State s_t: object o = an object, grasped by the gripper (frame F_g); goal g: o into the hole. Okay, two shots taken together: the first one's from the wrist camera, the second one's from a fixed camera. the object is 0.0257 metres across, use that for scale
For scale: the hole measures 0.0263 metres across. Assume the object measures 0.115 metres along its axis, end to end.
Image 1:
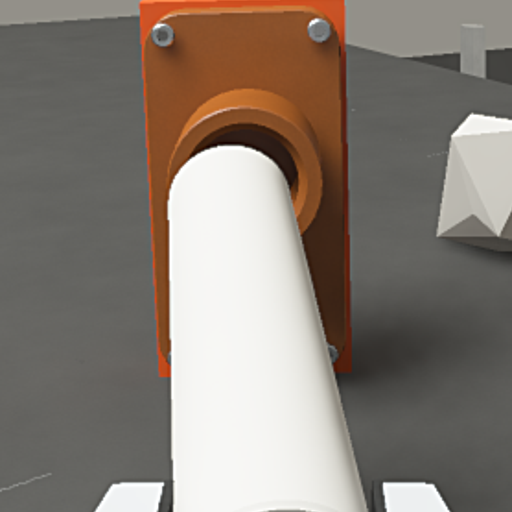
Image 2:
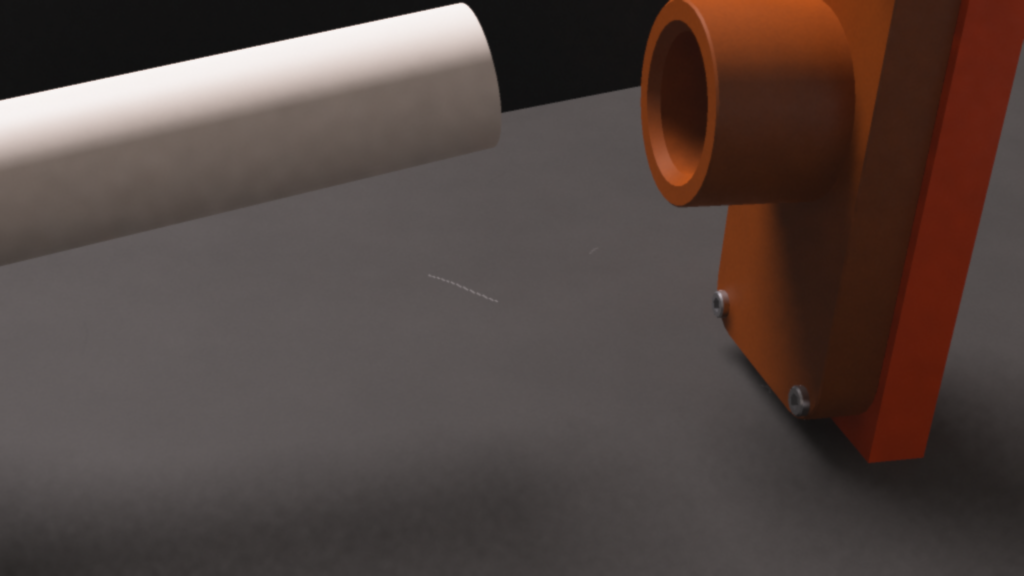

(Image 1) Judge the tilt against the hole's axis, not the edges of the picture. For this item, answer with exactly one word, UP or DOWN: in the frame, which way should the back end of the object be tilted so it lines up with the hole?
UP
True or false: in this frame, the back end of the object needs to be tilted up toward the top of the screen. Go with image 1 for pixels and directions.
True
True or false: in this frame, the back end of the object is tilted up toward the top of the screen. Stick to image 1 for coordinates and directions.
False
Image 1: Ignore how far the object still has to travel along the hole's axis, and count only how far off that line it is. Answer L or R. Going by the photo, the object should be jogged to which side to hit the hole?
R
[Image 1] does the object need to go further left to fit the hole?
no
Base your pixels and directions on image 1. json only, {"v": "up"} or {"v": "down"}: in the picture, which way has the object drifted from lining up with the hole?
{"v": "up"}
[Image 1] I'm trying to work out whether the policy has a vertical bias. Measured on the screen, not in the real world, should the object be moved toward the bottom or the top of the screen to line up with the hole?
Bottom
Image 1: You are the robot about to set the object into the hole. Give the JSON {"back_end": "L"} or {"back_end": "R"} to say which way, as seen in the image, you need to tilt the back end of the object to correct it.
{"back_end": "L"}
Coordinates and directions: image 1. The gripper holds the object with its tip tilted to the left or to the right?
The tip is tilted to the left.
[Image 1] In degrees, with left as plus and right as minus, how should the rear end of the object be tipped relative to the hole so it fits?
+5.7°
